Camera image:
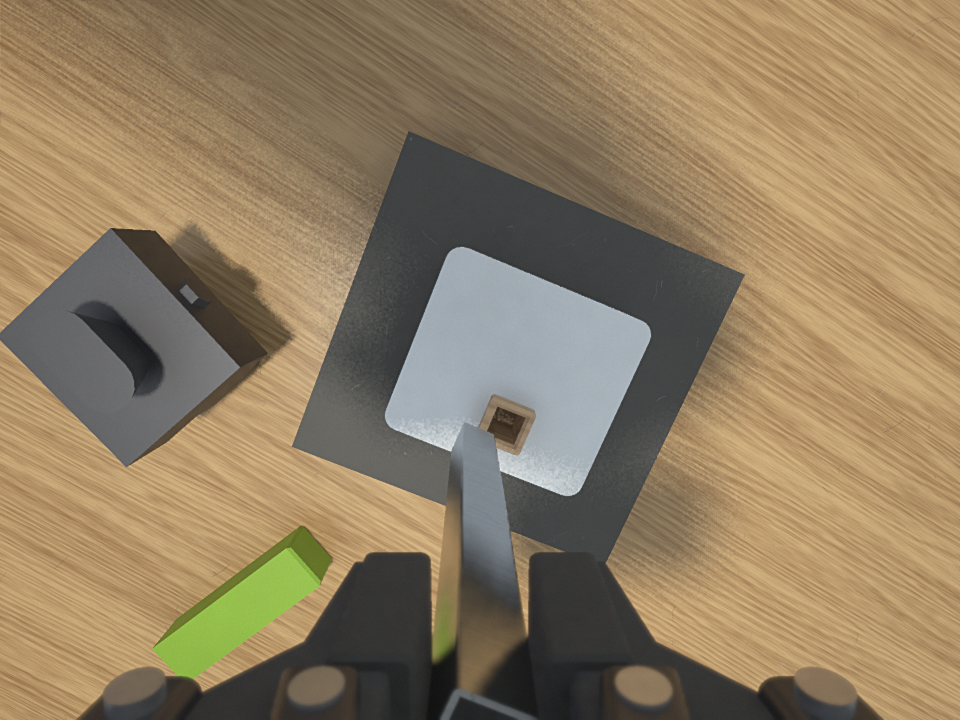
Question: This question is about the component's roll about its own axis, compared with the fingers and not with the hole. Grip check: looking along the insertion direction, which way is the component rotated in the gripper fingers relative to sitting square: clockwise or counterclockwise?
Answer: Clockwise

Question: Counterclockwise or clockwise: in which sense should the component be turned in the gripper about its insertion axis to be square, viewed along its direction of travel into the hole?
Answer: Counterclockwise

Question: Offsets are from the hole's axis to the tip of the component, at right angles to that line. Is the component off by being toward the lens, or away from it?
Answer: Toward the lens, 3.7 mm.

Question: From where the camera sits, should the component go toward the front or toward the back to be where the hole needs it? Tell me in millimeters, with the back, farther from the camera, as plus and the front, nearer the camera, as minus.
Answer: +3.7 mm

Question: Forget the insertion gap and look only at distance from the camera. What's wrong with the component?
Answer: Too close to the camera.

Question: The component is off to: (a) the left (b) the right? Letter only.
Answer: a

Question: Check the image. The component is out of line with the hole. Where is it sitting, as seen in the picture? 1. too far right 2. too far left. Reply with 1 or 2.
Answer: 2

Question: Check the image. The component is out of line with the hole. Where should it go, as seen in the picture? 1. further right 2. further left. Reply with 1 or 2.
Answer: 1

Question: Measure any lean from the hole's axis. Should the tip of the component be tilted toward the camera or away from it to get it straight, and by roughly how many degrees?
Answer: Toward the camera, 3°

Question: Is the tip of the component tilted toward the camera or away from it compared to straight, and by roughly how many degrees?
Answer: Away from the camera, 3°
